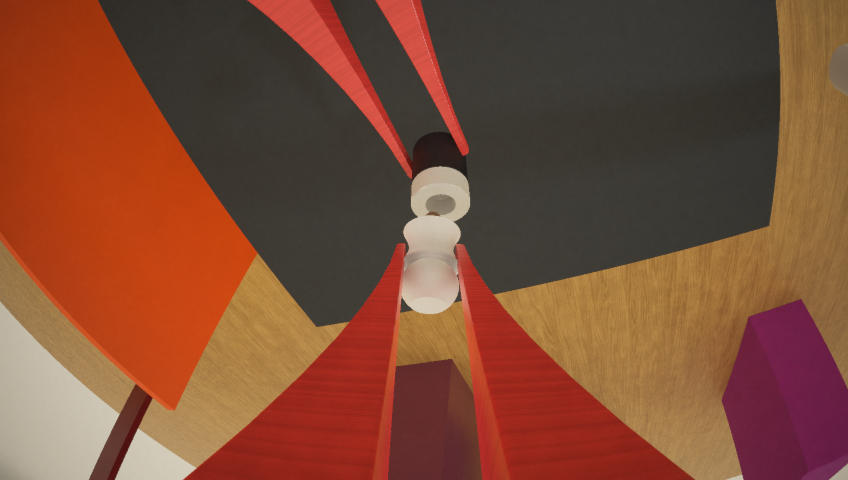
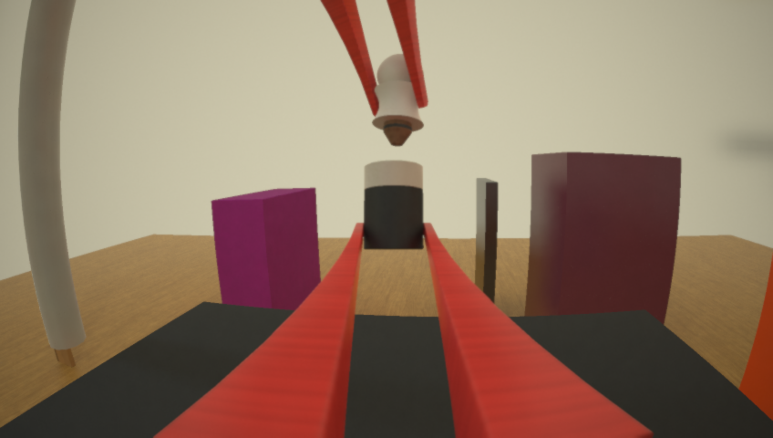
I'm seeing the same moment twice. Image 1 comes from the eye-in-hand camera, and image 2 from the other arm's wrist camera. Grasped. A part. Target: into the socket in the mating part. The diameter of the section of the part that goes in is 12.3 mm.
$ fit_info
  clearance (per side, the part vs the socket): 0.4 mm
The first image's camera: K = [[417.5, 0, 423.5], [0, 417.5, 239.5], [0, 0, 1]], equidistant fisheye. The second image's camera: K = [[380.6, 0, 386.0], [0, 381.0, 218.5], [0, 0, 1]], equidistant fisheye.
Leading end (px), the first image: [432, 215]
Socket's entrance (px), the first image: [440, 204]
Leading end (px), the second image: [396, 144]
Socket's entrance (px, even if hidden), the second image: [393, 166]
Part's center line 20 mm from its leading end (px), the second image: [399, 101]
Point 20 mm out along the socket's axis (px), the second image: [393, 123]
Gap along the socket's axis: 9 mm
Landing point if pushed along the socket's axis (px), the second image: [396, 164]
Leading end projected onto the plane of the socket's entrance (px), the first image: [432, 200]

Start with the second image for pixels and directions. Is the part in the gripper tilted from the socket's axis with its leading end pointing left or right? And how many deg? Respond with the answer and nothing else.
3° left

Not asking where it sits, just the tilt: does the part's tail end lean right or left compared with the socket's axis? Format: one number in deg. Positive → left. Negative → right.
-3

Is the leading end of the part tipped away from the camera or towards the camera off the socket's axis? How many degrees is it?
1° towards

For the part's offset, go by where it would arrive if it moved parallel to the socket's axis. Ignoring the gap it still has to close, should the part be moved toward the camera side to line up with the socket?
No

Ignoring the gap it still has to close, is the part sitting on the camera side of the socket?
Yes

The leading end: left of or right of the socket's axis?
Right

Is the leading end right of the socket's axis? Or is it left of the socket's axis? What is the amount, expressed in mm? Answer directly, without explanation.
1 mm right

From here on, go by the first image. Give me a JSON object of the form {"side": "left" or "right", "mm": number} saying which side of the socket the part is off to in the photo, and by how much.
{"side": "left", "mm": 3}

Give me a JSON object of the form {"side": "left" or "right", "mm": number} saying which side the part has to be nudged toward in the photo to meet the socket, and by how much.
{"side": "right", "mm": 3}
